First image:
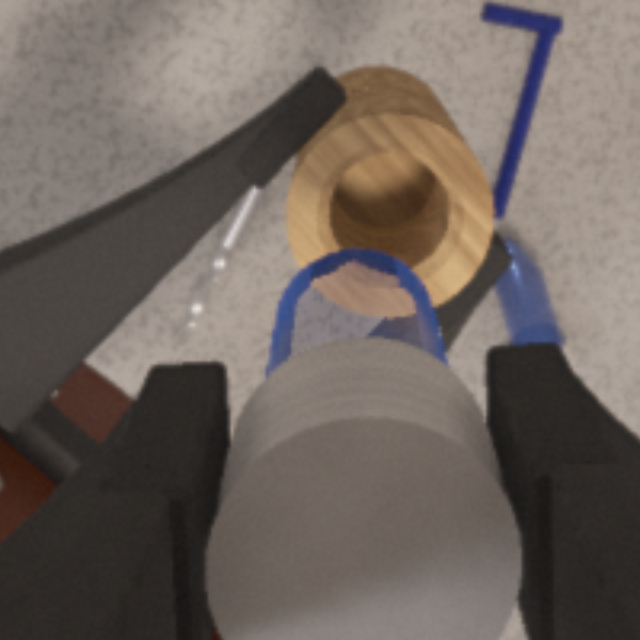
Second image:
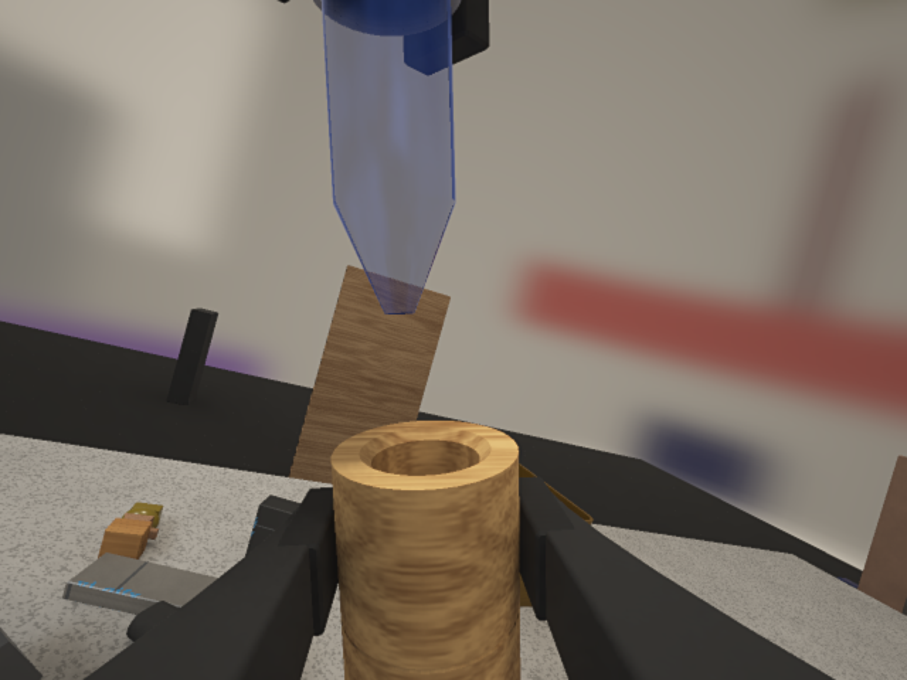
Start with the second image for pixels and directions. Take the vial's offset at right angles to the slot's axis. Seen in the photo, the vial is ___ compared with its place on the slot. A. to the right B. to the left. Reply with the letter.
B
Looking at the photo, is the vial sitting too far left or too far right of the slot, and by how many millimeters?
Too far left, 4 mm
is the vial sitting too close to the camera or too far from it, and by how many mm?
too close to the camera, 5 mm
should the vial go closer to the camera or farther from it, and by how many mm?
farther from the camera, 5 mm
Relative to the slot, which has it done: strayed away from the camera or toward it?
toward
